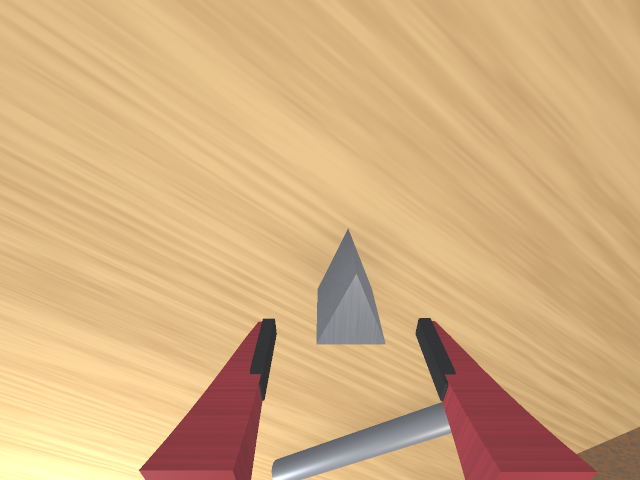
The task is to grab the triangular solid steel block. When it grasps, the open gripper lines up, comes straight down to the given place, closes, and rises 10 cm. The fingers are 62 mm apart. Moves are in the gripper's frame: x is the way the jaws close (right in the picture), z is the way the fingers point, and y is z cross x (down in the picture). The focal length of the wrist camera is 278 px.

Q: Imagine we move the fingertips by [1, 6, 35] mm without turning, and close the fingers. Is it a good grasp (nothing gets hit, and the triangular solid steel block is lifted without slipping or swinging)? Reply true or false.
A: true
